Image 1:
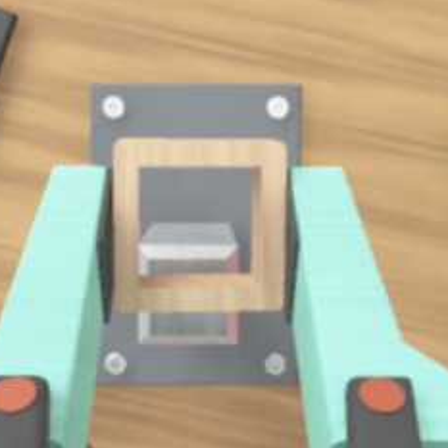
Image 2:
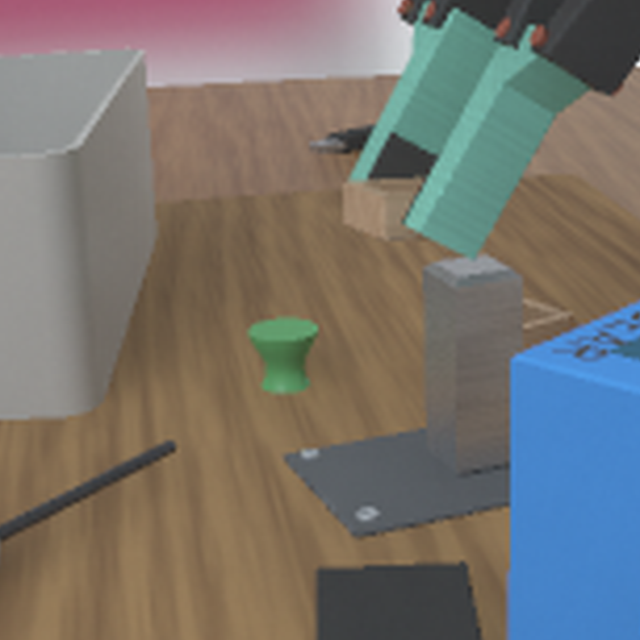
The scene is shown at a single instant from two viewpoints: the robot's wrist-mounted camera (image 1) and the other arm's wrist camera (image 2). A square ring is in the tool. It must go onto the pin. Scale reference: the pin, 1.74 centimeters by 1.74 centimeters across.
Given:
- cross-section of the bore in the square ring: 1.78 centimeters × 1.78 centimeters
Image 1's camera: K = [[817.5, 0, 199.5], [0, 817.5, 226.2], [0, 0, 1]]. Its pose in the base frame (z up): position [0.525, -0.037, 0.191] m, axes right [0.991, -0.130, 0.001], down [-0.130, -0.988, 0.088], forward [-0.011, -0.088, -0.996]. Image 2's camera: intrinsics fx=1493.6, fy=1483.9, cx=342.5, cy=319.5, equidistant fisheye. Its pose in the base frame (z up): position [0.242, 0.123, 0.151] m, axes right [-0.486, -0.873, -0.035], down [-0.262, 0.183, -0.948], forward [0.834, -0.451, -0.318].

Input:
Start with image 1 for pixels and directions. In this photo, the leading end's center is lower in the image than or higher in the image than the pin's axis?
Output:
Higher
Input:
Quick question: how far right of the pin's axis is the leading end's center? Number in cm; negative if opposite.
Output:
0.14
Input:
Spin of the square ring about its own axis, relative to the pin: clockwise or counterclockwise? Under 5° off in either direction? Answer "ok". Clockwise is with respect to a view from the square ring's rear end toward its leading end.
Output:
ok
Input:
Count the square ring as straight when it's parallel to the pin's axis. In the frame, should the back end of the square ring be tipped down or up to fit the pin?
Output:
up
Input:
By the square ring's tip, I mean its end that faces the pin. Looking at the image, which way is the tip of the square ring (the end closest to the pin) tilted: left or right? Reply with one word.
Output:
left
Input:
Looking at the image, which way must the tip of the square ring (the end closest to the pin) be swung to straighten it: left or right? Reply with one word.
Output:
right
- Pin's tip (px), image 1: [187, 297]
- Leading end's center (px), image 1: [195, 218]
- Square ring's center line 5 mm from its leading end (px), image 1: [198, 223]
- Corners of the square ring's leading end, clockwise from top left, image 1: [115, 138], [275, 138], [273, 295], [116, 297]
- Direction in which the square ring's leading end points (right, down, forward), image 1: [-0.07, -0.14, 0.99]
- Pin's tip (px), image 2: [472, 265]
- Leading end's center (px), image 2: [412, 228]
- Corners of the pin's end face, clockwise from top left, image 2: [434, 261], [485, 254], [511, 268], [458, 276]
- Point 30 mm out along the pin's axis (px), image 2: [470, 139]
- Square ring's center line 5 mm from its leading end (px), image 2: [412, 207]
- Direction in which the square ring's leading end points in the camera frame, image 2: [0.01, 0.97, 0.23]
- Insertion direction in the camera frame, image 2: [0.03, 0.95, 0.32]
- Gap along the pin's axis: 1.04 cm
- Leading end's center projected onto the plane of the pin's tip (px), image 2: [413, 271]
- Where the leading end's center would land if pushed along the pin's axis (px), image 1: [196, 213]
